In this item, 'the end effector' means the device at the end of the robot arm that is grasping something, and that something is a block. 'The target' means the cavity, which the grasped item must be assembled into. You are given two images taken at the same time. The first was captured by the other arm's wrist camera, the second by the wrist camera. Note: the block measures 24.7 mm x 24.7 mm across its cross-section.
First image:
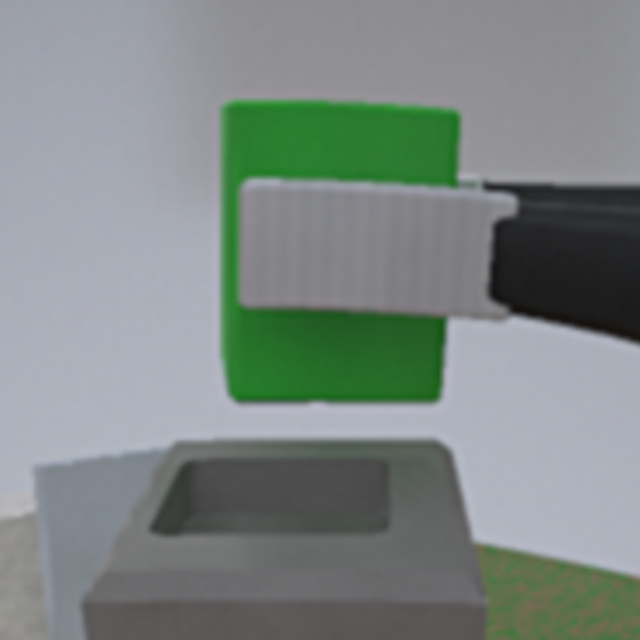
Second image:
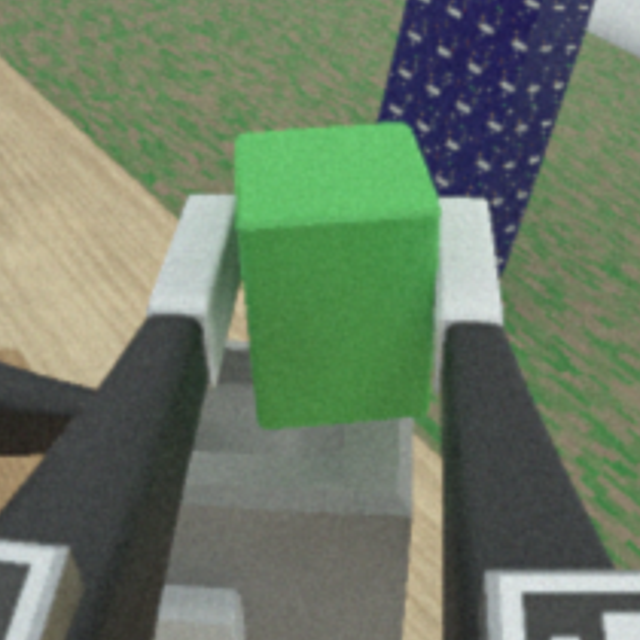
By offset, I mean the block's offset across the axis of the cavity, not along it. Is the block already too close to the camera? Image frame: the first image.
No
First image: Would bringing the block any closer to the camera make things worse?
No
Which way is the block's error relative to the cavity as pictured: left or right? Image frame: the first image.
Right
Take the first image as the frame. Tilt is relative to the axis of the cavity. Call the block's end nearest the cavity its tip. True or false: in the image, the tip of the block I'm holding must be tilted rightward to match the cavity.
True
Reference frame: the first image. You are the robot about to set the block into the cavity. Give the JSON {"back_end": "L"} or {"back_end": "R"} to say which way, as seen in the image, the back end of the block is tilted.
{"back_end": "R"}
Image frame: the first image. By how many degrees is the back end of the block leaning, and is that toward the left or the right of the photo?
3°, toward the right.
